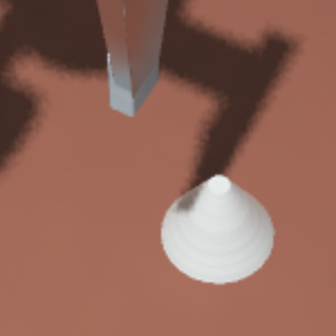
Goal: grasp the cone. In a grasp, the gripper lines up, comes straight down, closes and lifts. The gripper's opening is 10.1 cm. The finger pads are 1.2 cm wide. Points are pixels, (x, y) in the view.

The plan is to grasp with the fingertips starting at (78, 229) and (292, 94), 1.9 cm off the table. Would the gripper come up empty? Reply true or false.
true
